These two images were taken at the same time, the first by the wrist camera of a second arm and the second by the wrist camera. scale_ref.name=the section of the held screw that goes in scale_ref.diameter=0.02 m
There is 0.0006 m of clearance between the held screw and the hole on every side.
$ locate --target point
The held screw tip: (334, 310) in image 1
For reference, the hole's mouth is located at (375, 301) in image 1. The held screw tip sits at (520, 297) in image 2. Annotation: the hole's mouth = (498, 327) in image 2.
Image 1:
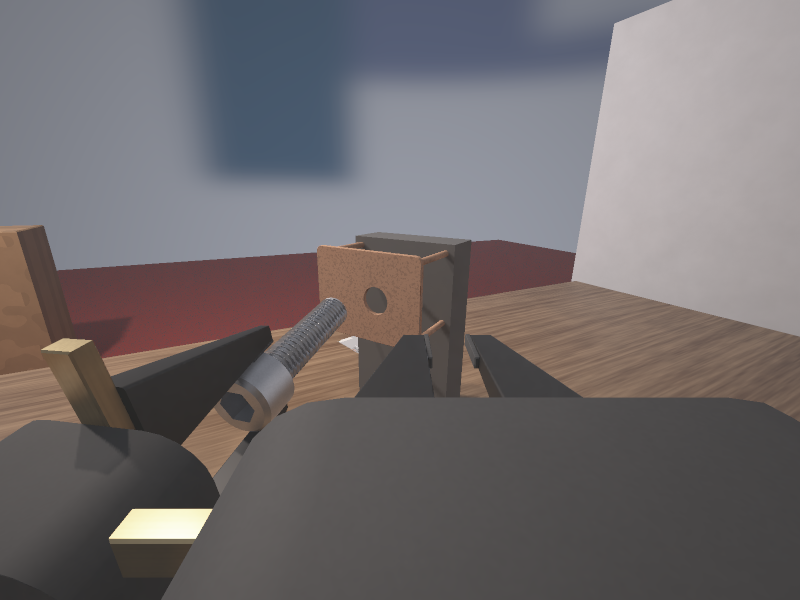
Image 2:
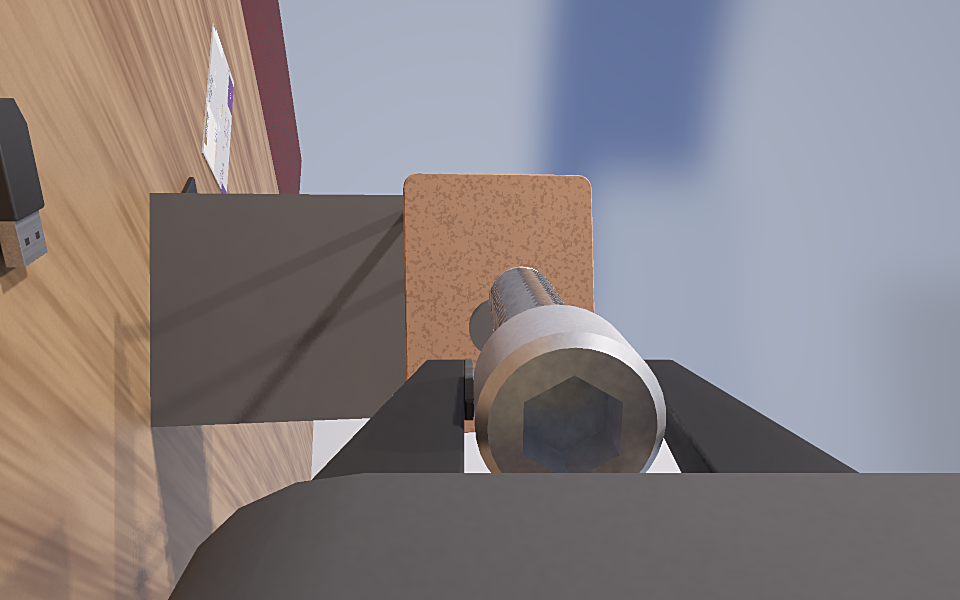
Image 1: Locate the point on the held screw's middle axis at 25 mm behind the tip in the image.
(315, 328)
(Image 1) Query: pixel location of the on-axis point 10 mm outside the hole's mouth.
(367, 304)
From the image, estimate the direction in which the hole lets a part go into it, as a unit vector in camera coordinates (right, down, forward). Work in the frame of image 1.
[0.51, -0.25, 0.82]
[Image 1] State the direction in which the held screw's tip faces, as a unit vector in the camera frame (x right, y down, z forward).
[0.28, -0.42, 0.87]
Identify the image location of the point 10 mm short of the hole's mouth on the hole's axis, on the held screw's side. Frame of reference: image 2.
(503, 328)
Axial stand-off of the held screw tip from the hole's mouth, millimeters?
33 mm
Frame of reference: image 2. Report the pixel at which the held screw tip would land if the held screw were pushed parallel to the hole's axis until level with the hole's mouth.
(499, 299)
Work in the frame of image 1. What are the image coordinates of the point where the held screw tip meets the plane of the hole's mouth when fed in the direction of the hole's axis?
(364, 298)
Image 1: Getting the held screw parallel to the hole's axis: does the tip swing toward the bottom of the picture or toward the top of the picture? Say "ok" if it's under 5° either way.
down
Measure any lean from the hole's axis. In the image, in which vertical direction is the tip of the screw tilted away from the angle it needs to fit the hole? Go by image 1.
Up
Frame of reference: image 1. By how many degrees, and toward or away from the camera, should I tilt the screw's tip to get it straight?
9 degrees, toward the camera.
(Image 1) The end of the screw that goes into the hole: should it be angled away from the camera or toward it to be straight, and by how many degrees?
Toward the camera, 9°
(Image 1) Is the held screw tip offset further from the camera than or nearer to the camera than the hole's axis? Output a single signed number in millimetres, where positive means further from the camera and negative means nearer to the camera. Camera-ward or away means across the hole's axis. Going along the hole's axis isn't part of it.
8
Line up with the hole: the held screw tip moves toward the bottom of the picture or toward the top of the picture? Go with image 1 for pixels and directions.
down
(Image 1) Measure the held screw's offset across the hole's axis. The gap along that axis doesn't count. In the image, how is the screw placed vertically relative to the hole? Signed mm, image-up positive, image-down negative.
+5 mm
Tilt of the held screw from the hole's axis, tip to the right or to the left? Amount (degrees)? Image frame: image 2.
right, 8°
